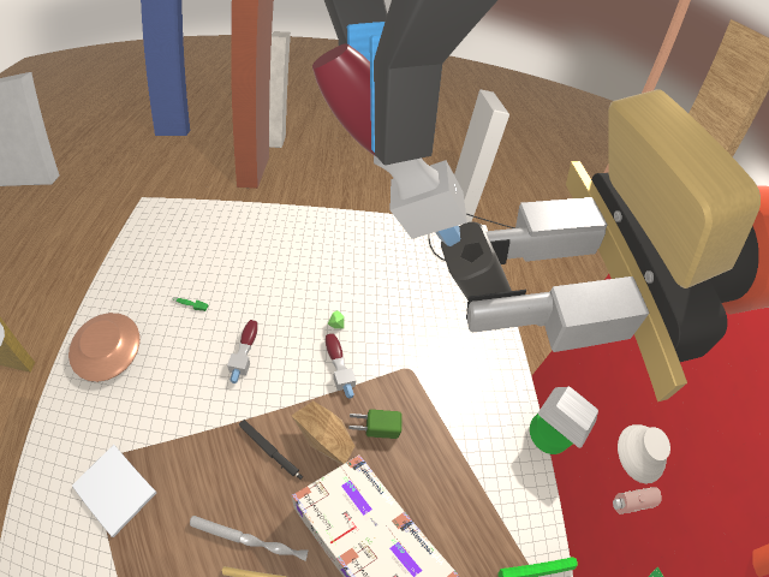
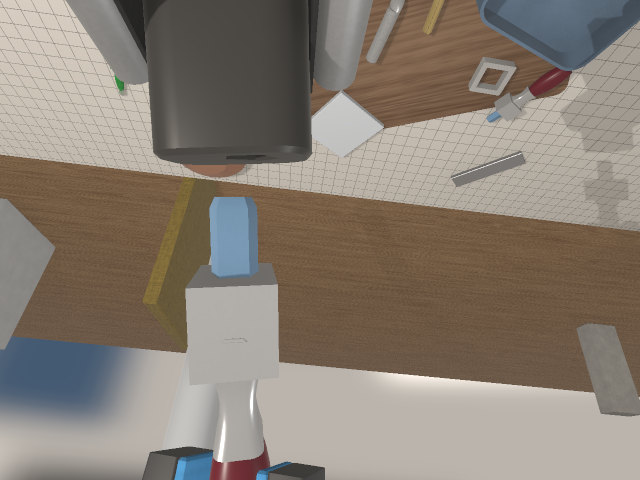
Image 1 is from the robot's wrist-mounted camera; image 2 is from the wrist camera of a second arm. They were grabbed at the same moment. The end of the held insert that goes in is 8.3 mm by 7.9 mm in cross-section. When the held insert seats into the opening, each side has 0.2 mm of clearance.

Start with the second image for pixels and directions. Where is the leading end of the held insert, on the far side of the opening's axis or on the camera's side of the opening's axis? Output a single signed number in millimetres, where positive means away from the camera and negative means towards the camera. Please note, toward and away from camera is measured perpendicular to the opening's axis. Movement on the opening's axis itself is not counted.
5.1
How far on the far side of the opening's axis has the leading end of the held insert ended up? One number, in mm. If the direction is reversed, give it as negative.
5.1
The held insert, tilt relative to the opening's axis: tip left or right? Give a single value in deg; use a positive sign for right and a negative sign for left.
1
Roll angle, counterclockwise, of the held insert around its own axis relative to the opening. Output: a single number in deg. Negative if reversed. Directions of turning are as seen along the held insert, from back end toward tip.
-12
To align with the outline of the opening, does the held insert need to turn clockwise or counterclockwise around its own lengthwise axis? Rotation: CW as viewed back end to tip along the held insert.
Counterclockwise
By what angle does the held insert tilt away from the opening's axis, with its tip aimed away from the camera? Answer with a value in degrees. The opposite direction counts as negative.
-1
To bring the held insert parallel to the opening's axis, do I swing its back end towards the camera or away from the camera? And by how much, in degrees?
Towards, 1°
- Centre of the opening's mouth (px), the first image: [471, 251]
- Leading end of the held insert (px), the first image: [452, 238]
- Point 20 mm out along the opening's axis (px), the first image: [453, 218]
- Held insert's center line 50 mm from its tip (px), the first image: [386, 135]
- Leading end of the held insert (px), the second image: [232, 197]
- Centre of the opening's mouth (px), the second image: [250, 158]
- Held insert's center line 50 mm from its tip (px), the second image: [240, 461]
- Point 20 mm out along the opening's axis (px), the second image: [255, 279]
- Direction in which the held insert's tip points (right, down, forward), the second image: [0.00, -0.99, -0.12]
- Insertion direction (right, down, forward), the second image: [-0.03, -0.99, -0.10]
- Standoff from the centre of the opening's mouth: 6.1 mm
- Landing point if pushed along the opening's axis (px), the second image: [231, 161]
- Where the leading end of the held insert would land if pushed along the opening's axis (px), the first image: [458, 247]
